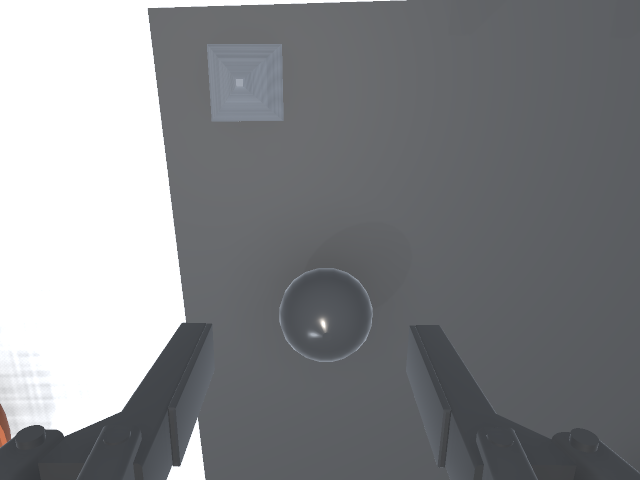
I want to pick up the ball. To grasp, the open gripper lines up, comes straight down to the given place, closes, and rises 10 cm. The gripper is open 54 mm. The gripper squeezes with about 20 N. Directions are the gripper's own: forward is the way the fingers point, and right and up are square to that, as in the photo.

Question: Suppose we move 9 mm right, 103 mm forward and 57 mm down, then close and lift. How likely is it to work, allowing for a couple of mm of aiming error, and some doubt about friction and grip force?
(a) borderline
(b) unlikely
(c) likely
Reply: a
